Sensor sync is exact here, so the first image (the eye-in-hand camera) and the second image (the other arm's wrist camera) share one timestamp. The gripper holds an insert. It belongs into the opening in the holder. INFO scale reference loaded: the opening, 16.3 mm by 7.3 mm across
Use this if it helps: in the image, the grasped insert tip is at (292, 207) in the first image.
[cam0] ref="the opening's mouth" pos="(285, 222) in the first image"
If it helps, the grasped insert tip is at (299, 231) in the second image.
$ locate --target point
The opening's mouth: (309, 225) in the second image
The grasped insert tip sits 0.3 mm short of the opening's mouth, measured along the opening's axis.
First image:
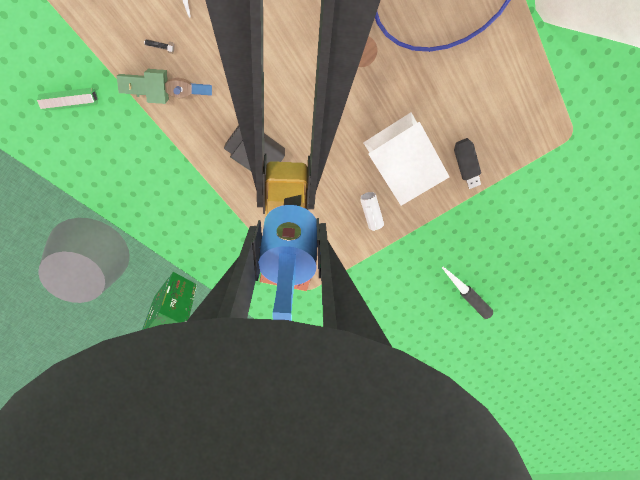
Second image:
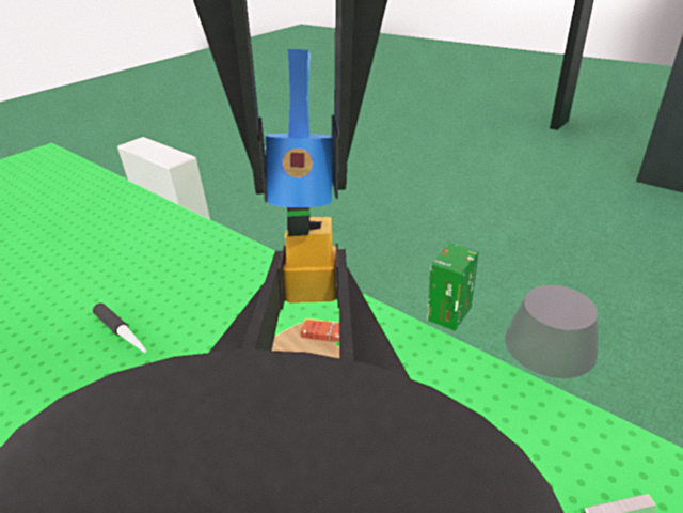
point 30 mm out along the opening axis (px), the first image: (283, 278)
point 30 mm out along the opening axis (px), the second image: (305, 138)
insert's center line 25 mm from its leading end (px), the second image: (299, 155)
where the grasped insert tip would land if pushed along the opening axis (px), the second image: (299, 232)
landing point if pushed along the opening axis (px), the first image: (292, 206)

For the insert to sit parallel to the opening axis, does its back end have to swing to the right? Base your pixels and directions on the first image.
yes

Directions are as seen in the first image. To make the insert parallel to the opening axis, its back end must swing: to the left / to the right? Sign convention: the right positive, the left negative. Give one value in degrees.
+3

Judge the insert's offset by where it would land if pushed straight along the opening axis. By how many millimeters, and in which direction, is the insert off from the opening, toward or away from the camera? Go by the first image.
9.5 mm toward the camera
